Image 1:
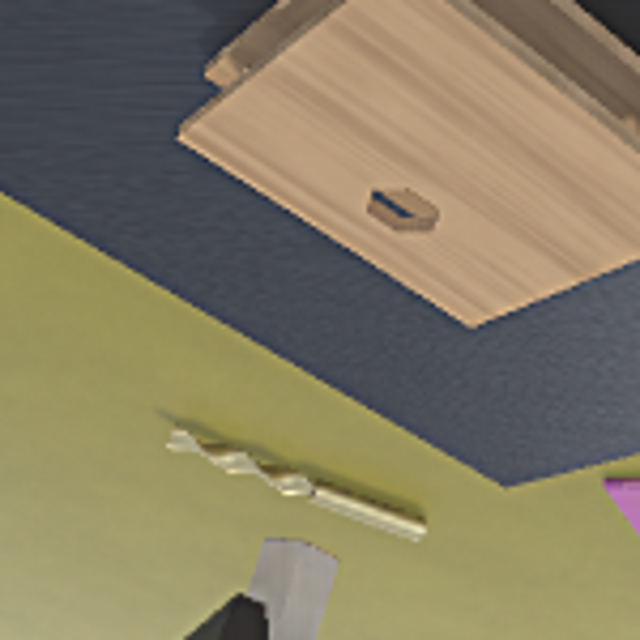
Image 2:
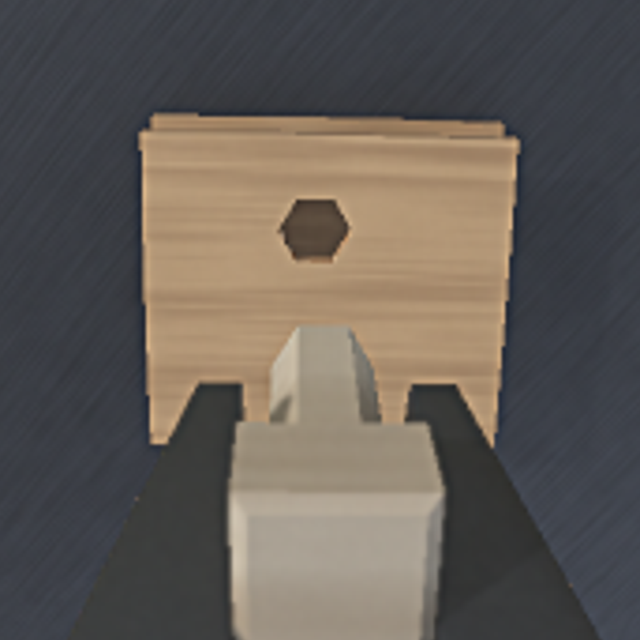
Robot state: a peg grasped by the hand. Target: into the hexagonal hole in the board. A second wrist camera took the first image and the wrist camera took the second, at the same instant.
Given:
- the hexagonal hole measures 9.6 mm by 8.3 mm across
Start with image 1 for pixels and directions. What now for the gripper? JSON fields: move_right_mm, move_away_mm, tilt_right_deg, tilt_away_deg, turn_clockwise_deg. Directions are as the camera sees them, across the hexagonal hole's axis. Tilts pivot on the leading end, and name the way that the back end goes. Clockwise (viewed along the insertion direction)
{"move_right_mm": 0.0, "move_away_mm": -0.1, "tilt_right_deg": 0, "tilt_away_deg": 0, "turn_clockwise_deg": 0}
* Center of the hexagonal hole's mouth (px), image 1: (402, 211)
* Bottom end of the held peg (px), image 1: (301, 552)
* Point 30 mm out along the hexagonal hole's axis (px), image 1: (337, 433)
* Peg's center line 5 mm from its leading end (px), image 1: (287, 597)
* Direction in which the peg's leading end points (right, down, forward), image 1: [0.28, -0.83, 0.47]
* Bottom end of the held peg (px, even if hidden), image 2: (322, 364)
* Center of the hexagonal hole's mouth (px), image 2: (315, 231)
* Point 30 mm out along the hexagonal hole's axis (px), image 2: (319, 312)
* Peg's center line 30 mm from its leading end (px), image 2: (332, 542)
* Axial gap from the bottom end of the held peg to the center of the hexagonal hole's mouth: 43.9 mm
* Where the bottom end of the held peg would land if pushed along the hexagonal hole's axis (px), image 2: (315, 230)
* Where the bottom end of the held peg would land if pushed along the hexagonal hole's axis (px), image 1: (402, 211)
